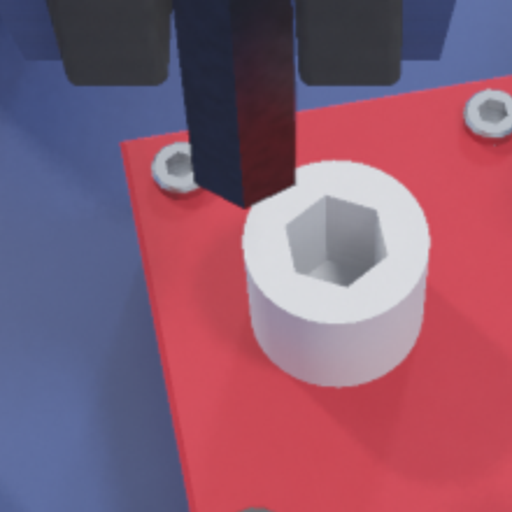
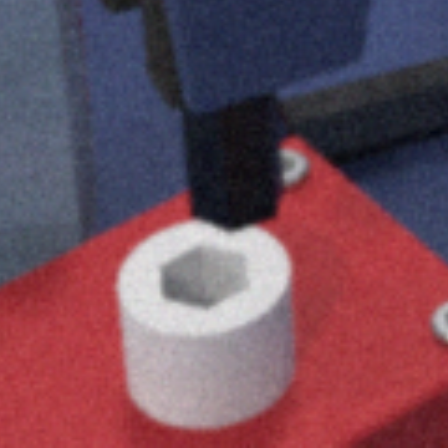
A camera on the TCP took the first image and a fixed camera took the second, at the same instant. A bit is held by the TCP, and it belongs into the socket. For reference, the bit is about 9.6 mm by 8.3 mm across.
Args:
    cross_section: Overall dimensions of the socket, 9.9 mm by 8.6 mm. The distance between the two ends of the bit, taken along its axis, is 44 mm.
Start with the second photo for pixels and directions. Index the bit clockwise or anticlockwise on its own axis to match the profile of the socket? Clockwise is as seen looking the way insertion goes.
anticlockwise
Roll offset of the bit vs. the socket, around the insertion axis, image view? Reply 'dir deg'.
cw 12
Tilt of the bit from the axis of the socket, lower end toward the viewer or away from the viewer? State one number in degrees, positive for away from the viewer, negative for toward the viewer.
-1
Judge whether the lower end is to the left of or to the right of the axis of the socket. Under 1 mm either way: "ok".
right
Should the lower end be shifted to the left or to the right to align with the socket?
left
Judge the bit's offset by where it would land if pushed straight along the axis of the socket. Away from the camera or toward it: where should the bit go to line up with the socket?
Away from it
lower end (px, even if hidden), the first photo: [246, 163]
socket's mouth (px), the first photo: [336, 240]
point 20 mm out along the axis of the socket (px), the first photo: [335, 105]
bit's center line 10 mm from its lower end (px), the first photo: [240, 87]
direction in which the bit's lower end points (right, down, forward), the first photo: [-0.03, 0.33, 0.94]
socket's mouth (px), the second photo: [204, 276]
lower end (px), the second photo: [238, 205]
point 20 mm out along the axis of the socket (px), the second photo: [191, 121]
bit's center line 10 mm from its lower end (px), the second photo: [231, 124]
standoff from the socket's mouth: 14.2 mm
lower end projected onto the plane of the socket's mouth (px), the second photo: [246, 315]
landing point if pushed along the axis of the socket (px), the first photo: [254, 254]
